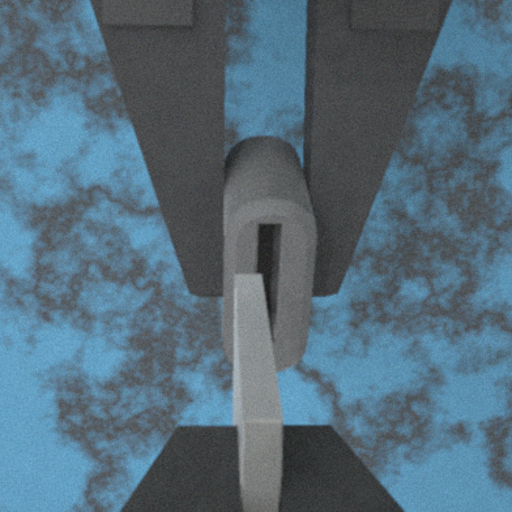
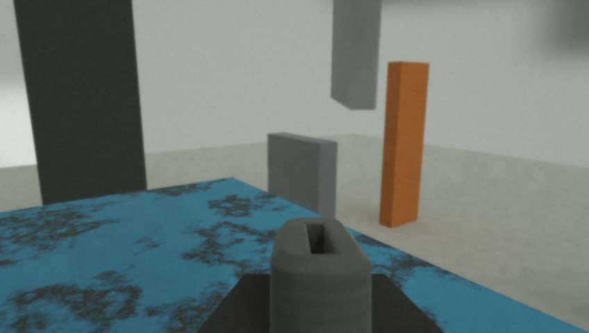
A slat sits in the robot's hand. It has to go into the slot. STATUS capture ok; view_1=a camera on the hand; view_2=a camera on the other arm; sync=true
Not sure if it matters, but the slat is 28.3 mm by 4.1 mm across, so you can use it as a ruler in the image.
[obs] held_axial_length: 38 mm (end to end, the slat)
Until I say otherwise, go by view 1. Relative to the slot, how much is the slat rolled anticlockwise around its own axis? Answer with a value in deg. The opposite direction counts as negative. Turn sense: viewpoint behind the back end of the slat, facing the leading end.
0
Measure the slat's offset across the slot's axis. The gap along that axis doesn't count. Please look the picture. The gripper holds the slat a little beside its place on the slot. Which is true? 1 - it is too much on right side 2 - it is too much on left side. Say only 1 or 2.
2
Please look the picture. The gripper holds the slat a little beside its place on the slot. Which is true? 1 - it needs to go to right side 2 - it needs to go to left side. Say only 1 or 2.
1
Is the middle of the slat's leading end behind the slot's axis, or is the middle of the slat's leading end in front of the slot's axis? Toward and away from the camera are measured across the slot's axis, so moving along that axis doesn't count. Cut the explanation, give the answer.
in front
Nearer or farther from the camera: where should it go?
farther
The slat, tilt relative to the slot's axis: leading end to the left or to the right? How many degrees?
1° left
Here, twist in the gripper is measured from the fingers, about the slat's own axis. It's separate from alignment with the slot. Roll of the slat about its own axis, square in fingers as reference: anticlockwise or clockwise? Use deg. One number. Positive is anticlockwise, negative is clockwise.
0
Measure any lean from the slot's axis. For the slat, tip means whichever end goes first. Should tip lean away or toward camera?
toward
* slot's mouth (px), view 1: [267, 287]
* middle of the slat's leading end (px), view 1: [246, 356]
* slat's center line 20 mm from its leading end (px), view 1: [252, 434]
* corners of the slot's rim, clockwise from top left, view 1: [258, 224], [282, 224], [275, 343], [253, 343]
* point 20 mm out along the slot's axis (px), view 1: [274, 357]
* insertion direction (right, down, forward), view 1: [-0.03, -0.48, 0.88]
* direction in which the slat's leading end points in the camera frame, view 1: [-0.03, -0.28, 0.96]
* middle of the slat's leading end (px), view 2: [348, 102]
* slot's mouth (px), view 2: [318, 235]
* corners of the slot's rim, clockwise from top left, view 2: [306, 222], [324, 222], [337, 253], [311, 253]
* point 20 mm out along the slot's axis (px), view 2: [319, 137]
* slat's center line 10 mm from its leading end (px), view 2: [350, 46]
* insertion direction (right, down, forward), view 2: [0.00, 1.00, 0.02]
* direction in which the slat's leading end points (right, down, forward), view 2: [0.00, 0.97, 0.24]
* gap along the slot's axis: 26 mm
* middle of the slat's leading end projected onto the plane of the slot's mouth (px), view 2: [348, 241]
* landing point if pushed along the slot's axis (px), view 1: [241, 262]
